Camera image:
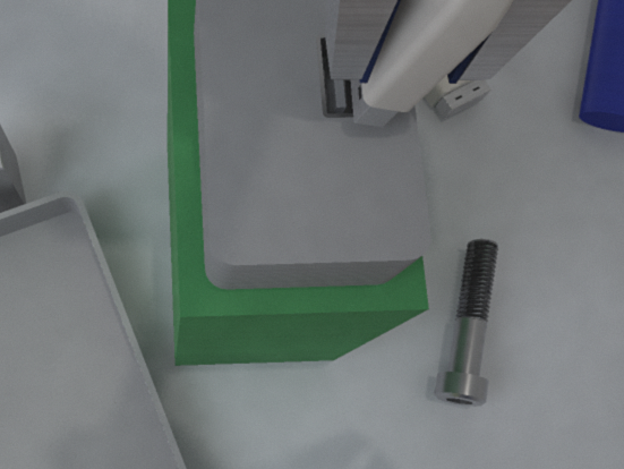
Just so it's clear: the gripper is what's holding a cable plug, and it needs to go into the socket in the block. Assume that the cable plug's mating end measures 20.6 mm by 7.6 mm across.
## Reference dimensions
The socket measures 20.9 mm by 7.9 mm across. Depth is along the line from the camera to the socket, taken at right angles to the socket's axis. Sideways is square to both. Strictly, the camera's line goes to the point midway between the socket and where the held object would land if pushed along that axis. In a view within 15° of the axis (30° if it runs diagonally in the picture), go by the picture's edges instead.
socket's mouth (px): (339, 75)
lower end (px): (364, 87)
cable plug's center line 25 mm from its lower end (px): (433, 8)
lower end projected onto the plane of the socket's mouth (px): (360, 95)

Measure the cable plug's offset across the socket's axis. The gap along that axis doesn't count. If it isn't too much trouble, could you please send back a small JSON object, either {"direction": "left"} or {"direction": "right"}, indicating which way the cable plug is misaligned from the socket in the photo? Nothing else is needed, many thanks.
{"direction": "right"}

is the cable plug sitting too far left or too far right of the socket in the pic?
too far right

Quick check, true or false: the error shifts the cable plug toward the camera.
True

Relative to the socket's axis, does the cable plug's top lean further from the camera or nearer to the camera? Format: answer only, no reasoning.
further

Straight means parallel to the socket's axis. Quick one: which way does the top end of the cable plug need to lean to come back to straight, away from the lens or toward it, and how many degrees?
Toward the lens, 8°

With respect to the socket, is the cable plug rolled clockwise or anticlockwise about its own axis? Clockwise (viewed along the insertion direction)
clockwise

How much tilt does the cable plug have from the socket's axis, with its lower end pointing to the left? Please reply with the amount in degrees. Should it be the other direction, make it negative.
11

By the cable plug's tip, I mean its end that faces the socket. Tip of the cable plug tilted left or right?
Left
